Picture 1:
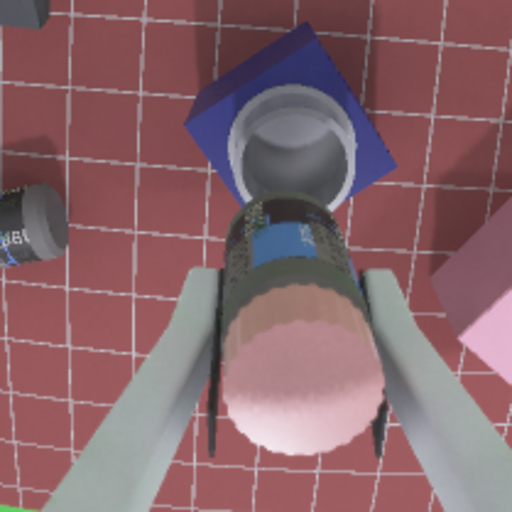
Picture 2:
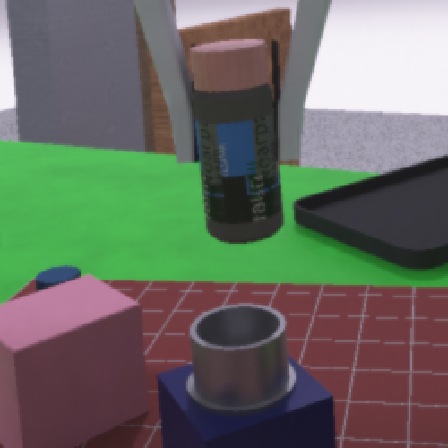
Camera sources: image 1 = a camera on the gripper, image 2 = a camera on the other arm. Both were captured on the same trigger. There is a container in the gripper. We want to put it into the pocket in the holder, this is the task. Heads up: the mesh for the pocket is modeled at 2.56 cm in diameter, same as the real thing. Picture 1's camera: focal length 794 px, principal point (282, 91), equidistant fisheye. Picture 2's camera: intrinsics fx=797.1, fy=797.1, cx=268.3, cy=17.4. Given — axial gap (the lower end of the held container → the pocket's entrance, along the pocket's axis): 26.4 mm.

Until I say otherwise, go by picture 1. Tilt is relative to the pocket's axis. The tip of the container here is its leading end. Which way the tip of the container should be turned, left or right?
It should be turned to the right.

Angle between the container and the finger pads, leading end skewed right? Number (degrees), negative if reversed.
-2

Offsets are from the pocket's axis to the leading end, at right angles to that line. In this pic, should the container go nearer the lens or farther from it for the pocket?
Nearer

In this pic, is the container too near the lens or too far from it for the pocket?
Too far
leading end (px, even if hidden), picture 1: (283, 242)
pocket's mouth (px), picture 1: (294, 167)
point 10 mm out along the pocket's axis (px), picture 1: (295, 179)
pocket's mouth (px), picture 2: (237, 325)
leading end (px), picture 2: (246, 231)
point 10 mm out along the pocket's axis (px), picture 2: (235, 294)
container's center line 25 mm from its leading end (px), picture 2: (238, 153)
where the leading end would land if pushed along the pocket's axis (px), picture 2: (251, 312)
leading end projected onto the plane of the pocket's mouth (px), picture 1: (281, 201)
